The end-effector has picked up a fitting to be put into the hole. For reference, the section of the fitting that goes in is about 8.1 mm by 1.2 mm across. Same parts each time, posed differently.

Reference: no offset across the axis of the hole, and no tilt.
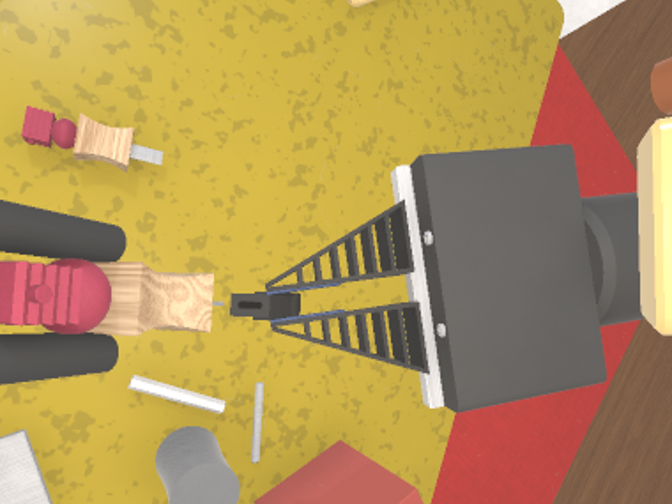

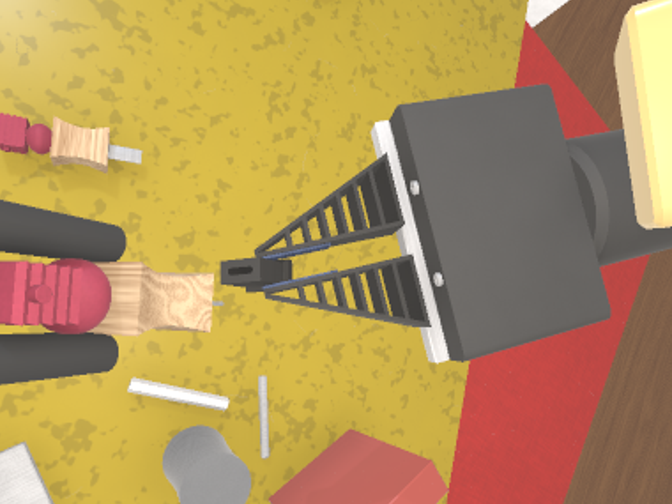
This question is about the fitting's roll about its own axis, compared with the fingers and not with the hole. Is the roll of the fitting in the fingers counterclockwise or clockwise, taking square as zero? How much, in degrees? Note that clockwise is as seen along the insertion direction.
0 degrees

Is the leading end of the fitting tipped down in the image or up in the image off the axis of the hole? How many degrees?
0 degrees

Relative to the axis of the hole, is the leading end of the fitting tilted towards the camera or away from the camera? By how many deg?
0 degrees

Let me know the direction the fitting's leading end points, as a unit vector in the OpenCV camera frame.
[0.25, 0.06, 0.97]

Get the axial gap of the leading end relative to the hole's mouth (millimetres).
16.7
